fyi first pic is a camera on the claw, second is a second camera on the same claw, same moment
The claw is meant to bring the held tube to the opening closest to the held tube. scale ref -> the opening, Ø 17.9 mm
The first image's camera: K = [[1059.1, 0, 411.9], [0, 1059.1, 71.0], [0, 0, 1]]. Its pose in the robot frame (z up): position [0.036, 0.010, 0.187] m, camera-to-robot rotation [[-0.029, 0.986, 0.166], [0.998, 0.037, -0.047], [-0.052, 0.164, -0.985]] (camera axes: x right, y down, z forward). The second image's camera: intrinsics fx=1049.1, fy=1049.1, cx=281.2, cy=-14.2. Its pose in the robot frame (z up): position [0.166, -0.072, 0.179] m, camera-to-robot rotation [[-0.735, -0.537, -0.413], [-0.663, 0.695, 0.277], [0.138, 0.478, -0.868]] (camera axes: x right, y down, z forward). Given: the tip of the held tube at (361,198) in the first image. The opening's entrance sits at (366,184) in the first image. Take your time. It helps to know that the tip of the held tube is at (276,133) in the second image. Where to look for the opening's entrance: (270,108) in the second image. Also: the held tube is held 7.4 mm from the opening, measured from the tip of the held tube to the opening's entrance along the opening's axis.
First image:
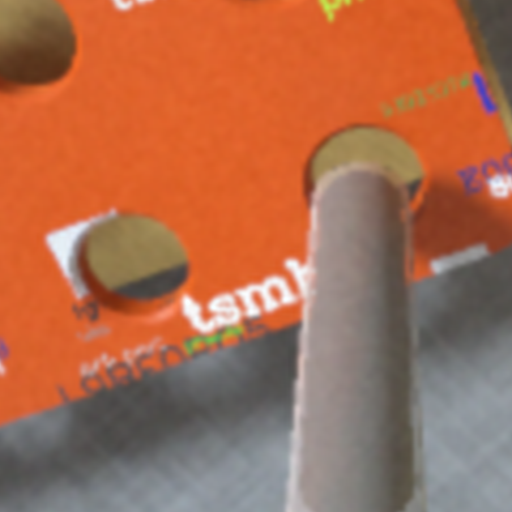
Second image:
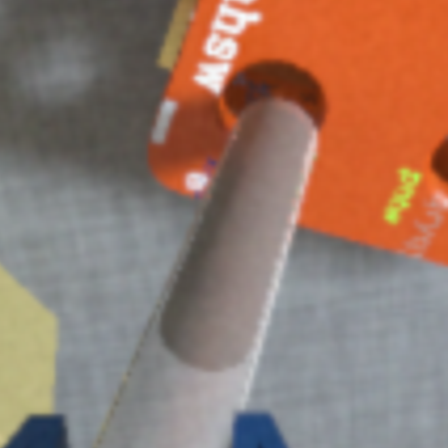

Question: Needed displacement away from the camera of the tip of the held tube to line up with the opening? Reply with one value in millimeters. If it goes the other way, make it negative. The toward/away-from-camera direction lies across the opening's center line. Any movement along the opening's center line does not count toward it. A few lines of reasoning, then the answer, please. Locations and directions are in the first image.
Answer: The first image: tip at (361,198), opening at (366,184)
The second image: tip at (276,133), opening at (270,108)
Let g be the gap along the axis, d the offset away from the first image's camera, and s the offset to the right in the first image
s ≈ -0.5 mm
In the first image it looks 2.0 mm out along the axis: 0.4 g + 0.92 d = 2.0
In the second image it looks 4.3 mm out along the axis: 0.54 g - 0.61 d + 0.58 s = 4.3
Solving: g = 7.3 mm, d = -1.0 mm
=> 1.0
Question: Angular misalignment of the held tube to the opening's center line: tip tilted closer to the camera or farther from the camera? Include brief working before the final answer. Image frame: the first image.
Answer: Tip at (361,198)
50 mm back along its center line: (357,471)
If it were straight, that would be at (338,398)
The difference has a component of 77.0 px farther from the camera
At about 8.24 px/mm, that's 77.0 / 8.24 = 9.3 mm
Its rear end leans asin(9.3 / 50) = 11° that way, so its tip points closer to the camera
=> Closer
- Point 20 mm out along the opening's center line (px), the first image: (360,242)
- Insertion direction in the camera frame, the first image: [0.00, -0.29, 0.96]
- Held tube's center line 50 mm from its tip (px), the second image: (209,322)
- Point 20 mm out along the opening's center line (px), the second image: (269,176)
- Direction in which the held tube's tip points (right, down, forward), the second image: [0.16, -0.34, 0.92]
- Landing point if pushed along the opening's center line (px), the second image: (276,109)
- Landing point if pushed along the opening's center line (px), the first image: (364,178)
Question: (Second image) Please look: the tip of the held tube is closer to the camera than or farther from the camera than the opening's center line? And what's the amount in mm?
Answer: Farther, 0.3 mm
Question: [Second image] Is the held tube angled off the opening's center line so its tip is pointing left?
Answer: No
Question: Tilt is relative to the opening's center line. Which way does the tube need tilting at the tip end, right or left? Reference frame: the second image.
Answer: Left
